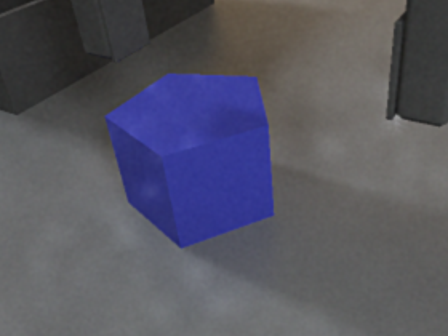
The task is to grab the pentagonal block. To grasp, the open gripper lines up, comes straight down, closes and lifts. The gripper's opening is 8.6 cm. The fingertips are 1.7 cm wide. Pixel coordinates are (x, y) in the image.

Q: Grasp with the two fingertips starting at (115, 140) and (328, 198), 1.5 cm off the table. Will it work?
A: Yes.
